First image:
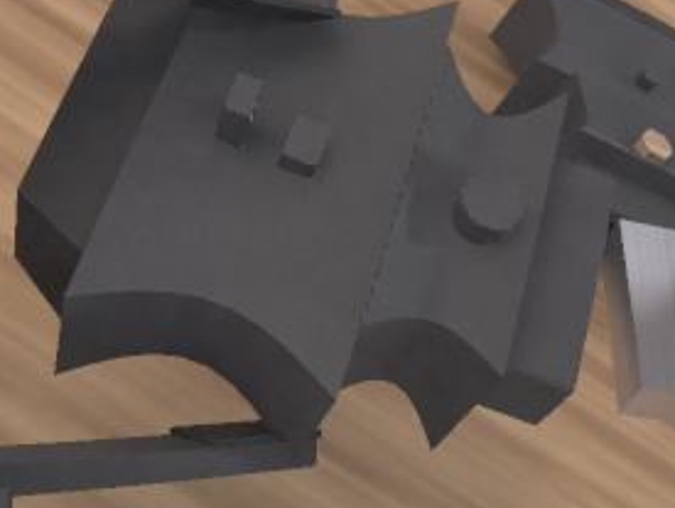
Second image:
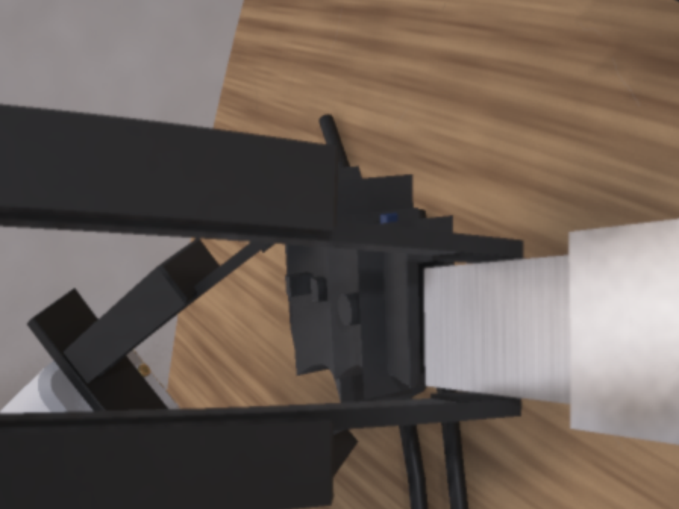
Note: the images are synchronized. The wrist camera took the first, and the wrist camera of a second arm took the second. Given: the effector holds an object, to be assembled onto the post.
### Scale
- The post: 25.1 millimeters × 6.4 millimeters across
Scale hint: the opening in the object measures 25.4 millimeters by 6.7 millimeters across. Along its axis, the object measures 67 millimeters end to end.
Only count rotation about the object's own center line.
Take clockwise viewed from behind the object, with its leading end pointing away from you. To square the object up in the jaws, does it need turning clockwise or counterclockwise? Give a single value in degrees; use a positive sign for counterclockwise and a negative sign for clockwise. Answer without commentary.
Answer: -30
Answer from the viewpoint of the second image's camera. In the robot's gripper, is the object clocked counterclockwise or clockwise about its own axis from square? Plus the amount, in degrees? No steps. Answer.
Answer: Clockwise, 30°
